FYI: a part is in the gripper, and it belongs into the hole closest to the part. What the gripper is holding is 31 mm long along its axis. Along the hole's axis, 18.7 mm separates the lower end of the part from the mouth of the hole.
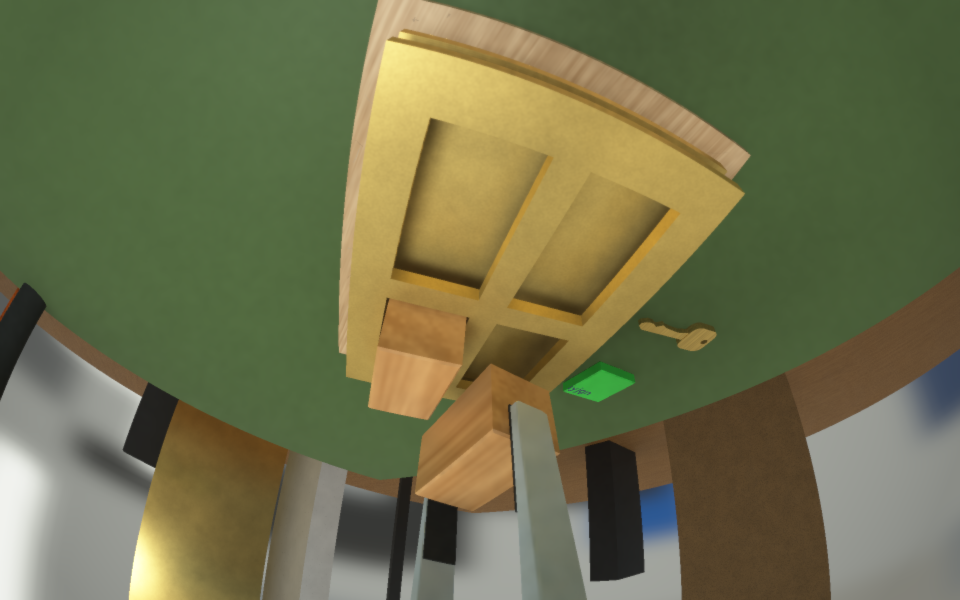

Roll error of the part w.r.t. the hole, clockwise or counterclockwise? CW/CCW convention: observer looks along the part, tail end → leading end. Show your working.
Across its leading end, its midline runs from (454, 403) to (506, 424)
Matched to the hole, that would run from (451, 408) to (510, 420)
So it's rolled about 15° clockwise
So: Clockwise
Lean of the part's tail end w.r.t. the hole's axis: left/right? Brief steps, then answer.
Leading end at (481, 414)
30 mm back along its center line: (481, 478)
If it were straight, that would be at (477, 486)
The difference has a component of 4.3 px right
At about 2.75 px/mm, that's 4.3 / 2.75 = 1.6 mm
Its tail end leans asin(1.6 / 30) = 3° that way, so its leading end points left
So: Right
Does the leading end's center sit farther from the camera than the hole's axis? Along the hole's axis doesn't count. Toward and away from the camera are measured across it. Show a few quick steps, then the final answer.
Leading end at (481, 414), hole at (506, 367)
Gap along the axis ≈ 18.7 mm
Pushed straight in, it lands at (483, 374)
Its miss has a component of 8.1 px farther from the camera
Scale that way ≈ 1.13 px/mm
Offset = 8.1 / 1.13 = 7.2 mm
So: Yes
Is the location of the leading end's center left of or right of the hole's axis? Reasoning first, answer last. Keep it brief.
Leading end at (481, 414), hole at (506, 367)
Gap along the axis ≈ 18.7 mm
Pushed straight in, it lands at (483, 374)
Its miss has a component of 22.7 px left
Scale that way ≈ 2.36 px/mm
Offset = 22.7 / 2.36 = 9.6 mm
So: Left
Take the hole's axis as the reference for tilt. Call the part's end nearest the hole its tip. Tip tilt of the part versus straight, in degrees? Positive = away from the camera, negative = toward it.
+18°
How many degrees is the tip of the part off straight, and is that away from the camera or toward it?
18°, away from the camera
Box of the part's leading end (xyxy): [424, 364, 545, 452]
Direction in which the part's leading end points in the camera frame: [0.00, -0.54, 0.84]
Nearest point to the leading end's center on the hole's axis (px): (505, 408)
